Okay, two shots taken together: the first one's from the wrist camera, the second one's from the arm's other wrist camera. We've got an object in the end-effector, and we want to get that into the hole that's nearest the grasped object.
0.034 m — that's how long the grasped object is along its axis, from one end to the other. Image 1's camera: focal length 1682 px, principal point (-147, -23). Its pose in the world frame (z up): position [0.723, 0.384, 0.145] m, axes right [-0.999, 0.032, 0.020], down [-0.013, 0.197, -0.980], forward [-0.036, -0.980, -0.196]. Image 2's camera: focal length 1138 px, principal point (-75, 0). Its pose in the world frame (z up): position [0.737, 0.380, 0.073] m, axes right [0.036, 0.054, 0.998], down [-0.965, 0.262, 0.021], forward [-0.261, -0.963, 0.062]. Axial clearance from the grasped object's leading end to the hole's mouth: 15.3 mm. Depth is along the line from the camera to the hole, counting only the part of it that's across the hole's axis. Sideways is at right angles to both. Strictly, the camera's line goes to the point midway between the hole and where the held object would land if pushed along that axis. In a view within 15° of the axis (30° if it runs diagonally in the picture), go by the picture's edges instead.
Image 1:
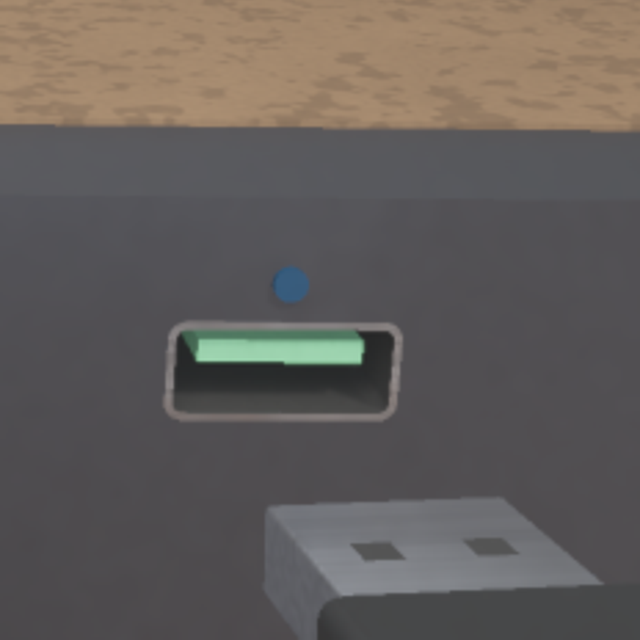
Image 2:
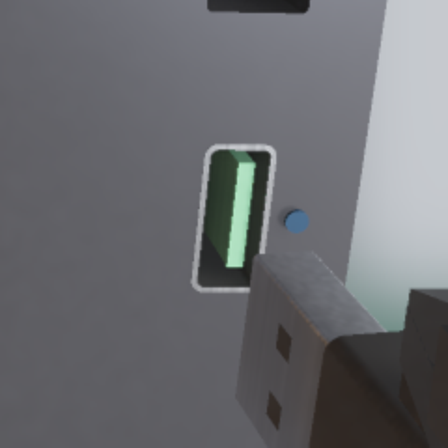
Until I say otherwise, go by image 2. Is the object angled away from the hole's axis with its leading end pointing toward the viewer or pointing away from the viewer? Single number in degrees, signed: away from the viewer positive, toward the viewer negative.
-6

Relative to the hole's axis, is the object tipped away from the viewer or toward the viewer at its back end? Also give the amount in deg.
Away, 6°

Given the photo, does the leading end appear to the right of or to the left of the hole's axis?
Left

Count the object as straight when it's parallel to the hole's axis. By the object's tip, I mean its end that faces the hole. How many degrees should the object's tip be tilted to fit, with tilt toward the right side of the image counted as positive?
3°

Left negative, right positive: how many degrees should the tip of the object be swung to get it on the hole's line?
3°
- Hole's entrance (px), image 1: (283, 371)
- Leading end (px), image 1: (382, 544)
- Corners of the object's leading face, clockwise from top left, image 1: (263, 503), (502, 494), (499, 583), (262, 593)
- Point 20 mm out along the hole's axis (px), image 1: (406, 557)
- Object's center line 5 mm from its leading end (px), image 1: (426, 590)
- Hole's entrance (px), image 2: (233, 219)
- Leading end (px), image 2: (272, 324)
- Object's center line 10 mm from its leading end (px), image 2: (343, 416)
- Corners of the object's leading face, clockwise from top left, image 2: (252, 252), (313, 248), (291, 393), (233, 398)
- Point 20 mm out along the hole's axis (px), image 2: (327, 353)
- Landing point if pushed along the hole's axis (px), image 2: (208, 226)
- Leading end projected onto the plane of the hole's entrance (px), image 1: (292, 404)

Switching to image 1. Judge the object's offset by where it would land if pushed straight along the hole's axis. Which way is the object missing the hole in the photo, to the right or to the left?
It's missing it to the right.

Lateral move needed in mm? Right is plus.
-0.7 mm

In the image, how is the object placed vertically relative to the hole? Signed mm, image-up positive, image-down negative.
-2.0 mm

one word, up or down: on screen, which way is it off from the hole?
down
